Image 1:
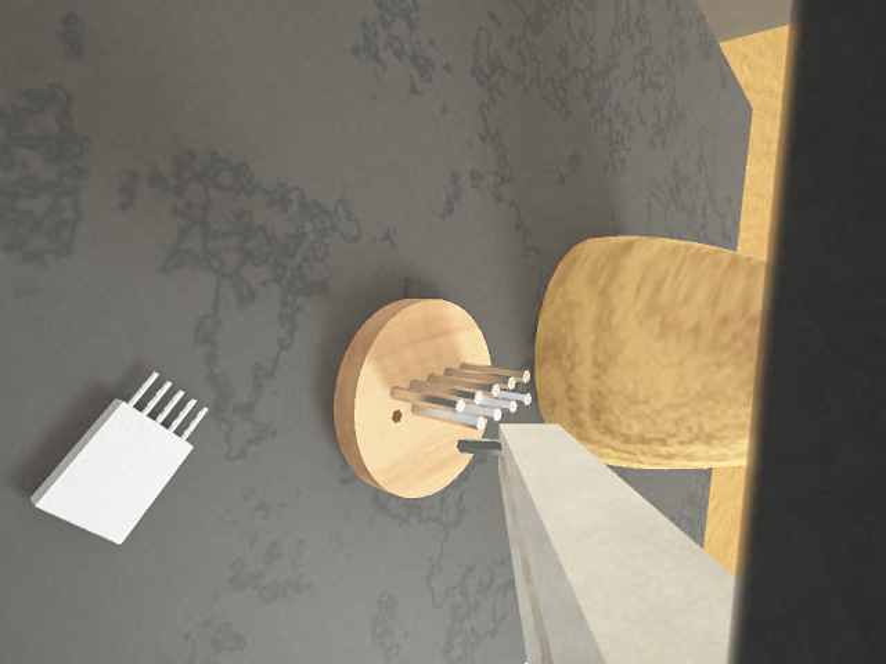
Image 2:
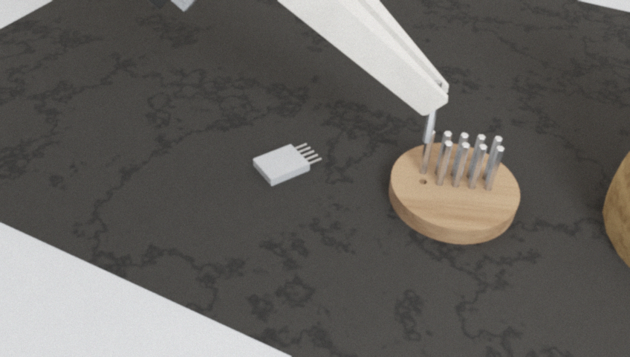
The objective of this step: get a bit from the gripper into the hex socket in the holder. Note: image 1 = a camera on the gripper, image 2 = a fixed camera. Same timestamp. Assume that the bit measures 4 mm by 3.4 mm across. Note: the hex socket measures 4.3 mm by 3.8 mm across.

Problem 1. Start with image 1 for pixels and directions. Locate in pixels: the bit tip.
[460, 445]
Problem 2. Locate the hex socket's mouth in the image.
[397, 416]
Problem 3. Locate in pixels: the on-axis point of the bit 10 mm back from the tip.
[491, 446]
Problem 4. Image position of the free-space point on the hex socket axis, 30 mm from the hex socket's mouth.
[476, 435]
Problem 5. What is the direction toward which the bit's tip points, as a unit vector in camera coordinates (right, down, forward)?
[-0.72, 0.10, 0.68]
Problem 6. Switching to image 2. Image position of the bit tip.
[426, 141]
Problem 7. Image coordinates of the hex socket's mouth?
[422, 181]
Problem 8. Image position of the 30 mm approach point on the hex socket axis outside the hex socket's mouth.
[433, 133]
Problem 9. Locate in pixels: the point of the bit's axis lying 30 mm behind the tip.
[438, 81]
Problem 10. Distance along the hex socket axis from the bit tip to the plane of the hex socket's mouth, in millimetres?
27 mm
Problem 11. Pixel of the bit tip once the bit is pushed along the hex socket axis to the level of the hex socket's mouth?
[417, 184]
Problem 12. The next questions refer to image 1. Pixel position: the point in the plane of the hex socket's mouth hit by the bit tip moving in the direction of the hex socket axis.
[391, 426]
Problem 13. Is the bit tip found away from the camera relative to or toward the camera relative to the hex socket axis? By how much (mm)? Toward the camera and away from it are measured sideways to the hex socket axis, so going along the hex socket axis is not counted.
toward, 1 mm
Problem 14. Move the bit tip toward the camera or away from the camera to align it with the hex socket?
away
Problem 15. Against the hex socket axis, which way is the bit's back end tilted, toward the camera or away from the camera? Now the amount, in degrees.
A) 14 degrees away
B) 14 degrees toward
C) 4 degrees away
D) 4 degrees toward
D
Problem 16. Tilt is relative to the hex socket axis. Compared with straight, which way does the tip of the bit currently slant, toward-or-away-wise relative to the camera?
Away from the camera
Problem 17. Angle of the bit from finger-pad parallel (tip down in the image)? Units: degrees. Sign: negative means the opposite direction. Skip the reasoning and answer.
+12
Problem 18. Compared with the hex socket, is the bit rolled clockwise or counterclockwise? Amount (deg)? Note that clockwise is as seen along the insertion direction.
Can't tell exactly from this view: somewhere between 16 degrees clockwise and 14 degrees counterclockwise. A closer look or another angle would help.
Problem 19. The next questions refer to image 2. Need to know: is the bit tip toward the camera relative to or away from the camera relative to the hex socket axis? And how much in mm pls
toward, 3 mm
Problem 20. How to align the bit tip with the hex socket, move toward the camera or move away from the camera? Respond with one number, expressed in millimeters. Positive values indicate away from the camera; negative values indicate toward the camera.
+3
